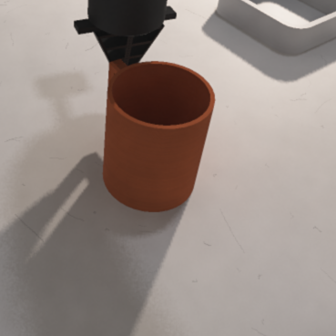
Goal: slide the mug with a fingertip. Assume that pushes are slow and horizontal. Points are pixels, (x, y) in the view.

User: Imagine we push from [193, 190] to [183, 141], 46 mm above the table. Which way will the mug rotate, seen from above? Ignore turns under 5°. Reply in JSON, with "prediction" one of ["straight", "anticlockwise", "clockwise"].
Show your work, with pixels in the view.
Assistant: In the view, it goes mostly up.
The center of mass is at [149, 138].
The push's line passes right of the center of mass.
Pushing up, right of the center of mass, turns it counterclockwise.
Answer: {"prediction": "anticlockwise"}
